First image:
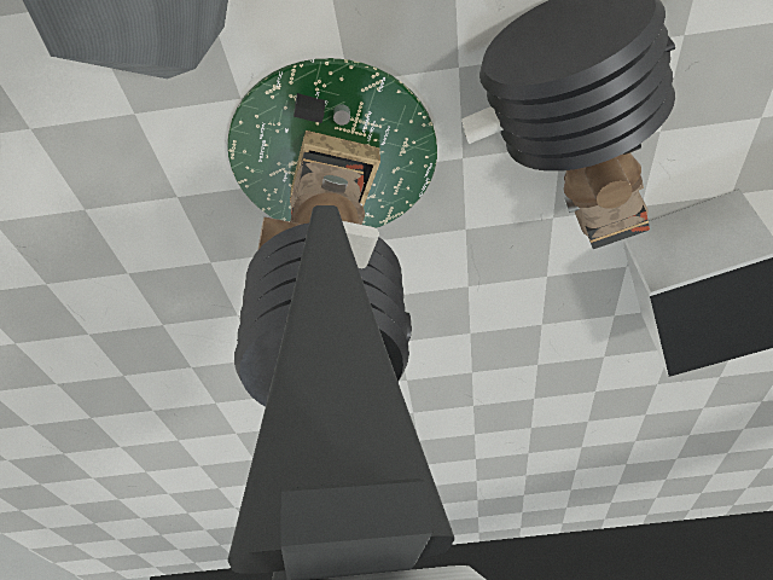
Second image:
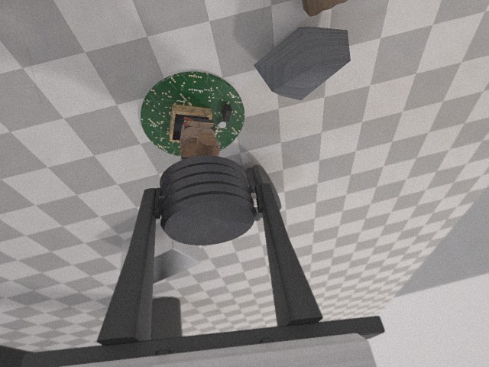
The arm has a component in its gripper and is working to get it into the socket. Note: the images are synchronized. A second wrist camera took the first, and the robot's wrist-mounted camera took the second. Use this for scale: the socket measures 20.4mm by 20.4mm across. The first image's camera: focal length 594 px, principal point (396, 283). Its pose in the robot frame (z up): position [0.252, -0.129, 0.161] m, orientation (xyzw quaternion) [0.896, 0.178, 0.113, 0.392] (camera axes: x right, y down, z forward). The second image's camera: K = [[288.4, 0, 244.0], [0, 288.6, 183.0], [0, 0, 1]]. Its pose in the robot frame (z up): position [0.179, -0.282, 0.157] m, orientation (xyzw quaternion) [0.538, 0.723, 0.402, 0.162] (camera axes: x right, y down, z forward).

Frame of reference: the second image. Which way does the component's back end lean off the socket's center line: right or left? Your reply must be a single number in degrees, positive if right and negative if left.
0.0
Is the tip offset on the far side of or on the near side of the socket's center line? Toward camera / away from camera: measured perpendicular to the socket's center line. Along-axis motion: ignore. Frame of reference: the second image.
Near side
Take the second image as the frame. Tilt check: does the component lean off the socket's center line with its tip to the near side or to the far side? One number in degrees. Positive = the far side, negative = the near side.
0.0
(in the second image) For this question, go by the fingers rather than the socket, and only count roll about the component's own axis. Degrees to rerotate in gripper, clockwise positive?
-12.2°
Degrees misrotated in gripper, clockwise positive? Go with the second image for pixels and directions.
+12.2°
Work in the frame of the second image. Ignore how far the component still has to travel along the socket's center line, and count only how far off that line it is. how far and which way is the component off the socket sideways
3.9 mm right
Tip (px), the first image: (327, 180)
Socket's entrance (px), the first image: (333, 183)
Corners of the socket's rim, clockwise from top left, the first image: (308, 149), (374, 164), (356, 213), (295, 200)
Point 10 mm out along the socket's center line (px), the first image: (333, 203)
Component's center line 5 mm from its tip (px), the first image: (326, 190)
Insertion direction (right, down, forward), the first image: [-0.06, -0.74, 0.67]
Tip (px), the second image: (196, 129)
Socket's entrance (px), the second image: (190, 129)
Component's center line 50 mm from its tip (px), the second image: (206, 191)
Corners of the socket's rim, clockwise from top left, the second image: (175, 113), (209, 117), (203, 142), (172, 139)
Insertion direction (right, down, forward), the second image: [-0.20, -0.76, 0.62]
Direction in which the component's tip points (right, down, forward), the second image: [-0.20, -0.76, 0.62]
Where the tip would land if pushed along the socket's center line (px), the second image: (196, 125)
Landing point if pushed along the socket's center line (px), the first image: (327, 173)
